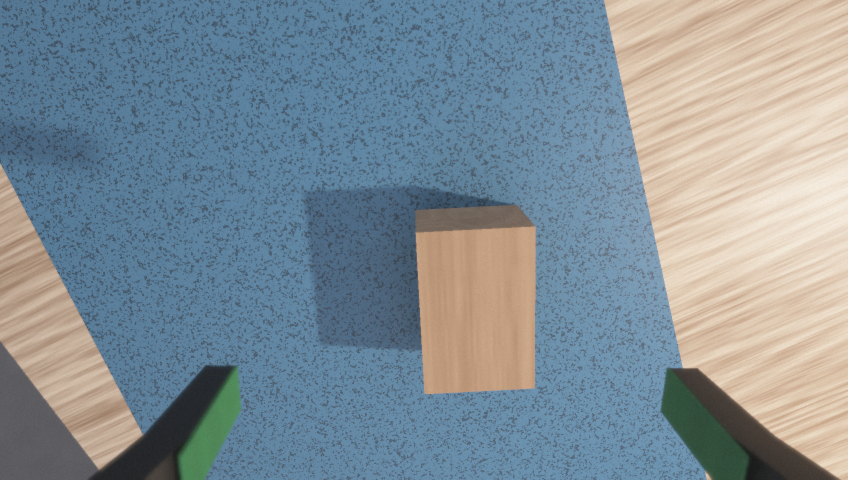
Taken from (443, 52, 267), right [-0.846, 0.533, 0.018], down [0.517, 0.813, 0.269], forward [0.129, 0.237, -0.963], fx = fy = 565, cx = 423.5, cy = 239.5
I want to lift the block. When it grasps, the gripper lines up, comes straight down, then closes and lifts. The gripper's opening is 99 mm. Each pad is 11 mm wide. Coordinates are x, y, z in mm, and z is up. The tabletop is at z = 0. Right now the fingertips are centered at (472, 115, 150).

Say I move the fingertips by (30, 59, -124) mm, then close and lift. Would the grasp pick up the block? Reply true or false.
false

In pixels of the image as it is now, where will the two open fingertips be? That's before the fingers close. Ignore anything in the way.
(341, 375) and (549, 376)

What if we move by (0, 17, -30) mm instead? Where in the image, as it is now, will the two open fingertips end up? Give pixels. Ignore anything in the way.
(306, 378) and (645, 380)

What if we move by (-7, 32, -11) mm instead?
(346, 444) and (719, 445)
